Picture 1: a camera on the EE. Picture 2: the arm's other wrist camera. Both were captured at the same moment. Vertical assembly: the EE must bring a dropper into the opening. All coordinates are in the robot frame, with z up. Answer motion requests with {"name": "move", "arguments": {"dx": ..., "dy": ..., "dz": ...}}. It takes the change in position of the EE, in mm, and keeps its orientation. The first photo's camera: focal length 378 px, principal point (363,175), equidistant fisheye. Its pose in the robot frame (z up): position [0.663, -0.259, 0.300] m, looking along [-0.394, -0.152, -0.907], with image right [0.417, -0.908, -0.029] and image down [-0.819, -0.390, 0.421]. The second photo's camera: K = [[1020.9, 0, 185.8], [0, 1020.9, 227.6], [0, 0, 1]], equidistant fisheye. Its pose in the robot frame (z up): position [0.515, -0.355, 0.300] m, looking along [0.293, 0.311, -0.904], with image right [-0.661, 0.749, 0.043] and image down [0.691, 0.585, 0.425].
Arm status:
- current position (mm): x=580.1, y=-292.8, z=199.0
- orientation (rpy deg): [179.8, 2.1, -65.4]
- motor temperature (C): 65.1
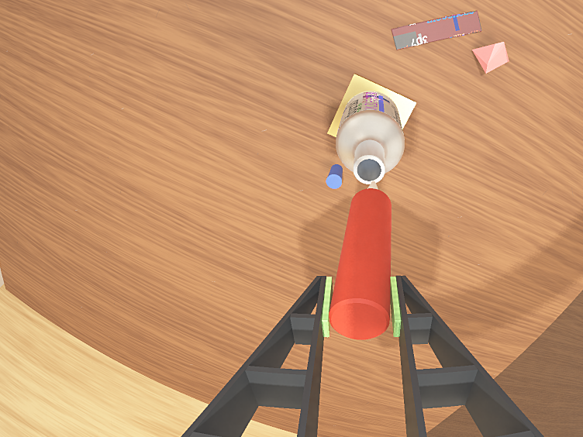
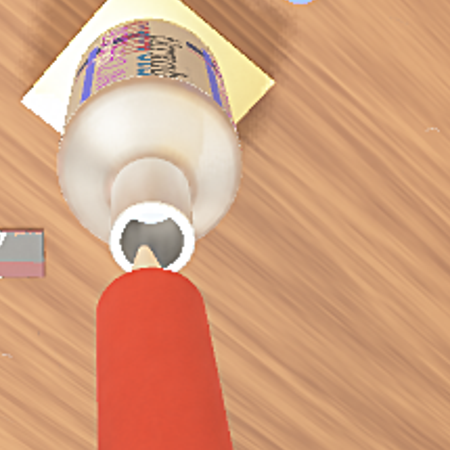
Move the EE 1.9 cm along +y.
{"name": "move", "arguments": {"dx": 0.0, "dy": 19.0, "dz": 0.0}}
